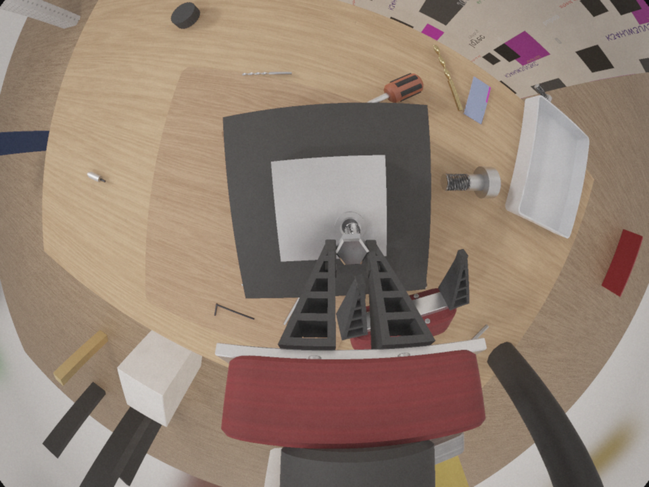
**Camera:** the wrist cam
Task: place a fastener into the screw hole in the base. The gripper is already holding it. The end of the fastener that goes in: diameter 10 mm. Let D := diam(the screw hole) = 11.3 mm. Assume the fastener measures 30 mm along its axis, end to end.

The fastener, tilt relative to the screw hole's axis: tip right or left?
right
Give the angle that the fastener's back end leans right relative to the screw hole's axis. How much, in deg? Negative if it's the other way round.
-5
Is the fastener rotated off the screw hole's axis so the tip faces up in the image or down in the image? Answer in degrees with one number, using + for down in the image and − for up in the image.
-10
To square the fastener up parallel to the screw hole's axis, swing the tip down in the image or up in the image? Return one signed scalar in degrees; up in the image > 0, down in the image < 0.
-10
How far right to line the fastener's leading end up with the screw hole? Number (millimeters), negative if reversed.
-0.7
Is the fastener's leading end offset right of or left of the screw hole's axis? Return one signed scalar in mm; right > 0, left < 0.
0.7
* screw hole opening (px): (350, 227)
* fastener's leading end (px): (352, 229)
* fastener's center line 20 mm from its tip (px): (352, 244)
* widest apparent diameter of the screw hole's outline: 17 px
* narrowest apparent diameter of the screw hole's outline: 16 px
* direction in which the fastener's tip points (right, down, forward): [0.11, -0.45, 0.89]
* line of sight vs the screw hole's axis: 14°
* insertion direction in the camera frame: [0.02, -0.29, 0.96]
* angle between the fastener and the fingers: 24°
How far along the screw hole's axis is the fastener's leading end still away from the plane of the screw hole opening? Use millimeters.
Hard to tell when looking along the axis: probably 1 to 19 mm. A side view would settle it.
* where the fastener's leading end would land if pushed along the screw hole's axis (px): (351, 226)
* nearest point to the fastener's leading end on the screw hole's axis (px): (351, 230)
